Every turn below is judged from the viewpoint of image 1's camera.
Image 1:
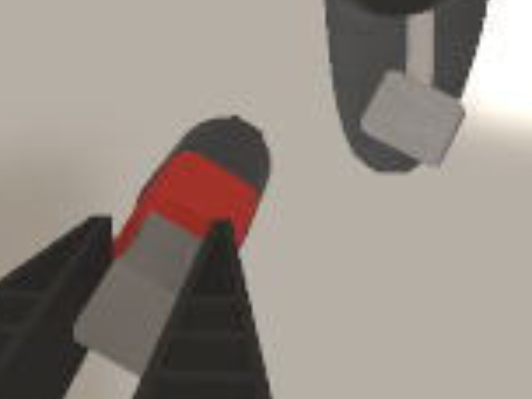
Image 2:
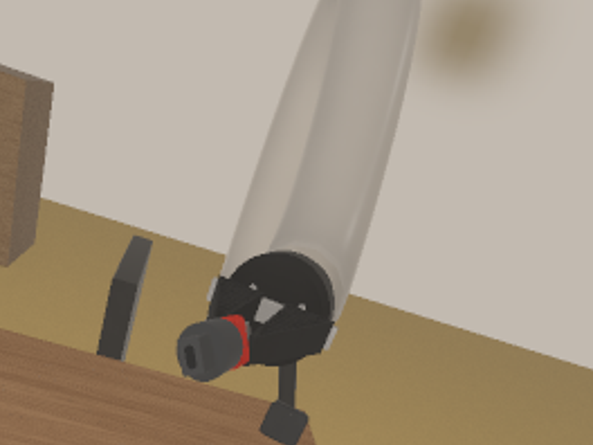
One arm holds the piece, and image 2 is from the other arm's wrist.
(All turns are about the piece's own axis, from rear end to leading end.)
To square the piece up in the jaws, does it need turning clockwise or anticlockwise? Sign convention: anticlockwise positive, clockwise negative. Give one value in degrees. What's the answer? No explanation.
31
